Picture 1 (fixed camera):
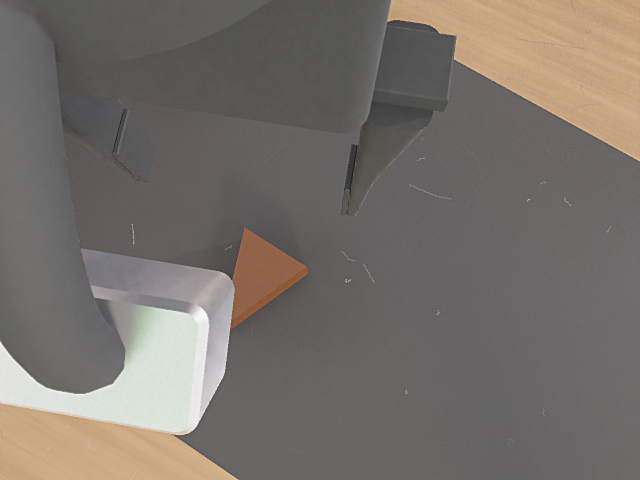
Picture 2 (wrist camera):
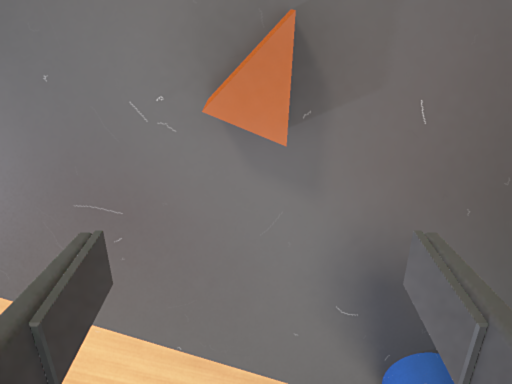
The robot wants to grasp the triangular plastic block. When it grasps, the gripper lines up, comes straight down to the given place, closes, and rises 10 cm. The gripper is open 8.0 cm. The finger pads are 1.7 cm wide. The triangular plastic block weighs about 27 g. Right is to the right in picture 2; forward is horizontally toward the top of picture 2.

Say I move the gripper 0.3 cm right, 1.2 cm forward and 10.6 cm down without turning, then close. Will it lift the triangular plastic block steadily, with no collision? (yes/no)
yes
